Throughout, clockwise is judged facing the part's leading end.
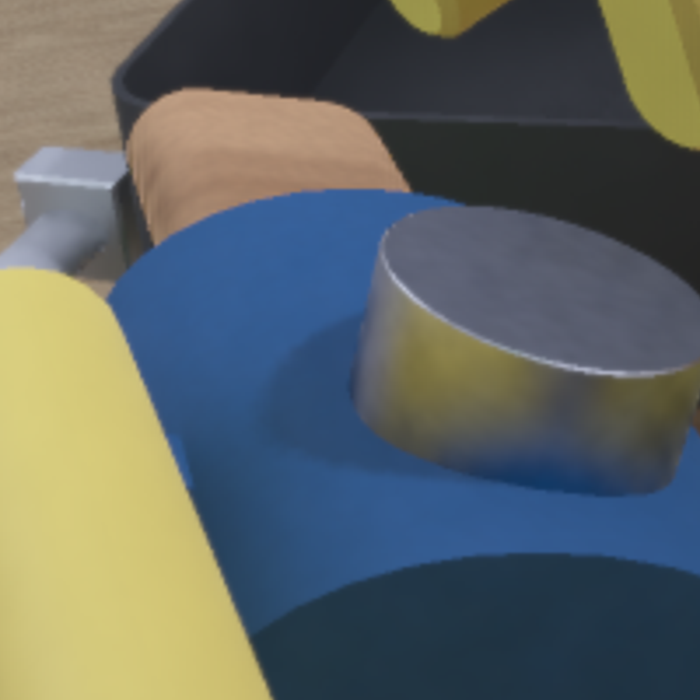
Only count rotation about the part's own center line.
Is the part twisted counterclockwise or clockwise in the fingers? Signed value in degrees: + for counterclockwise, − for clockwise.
5
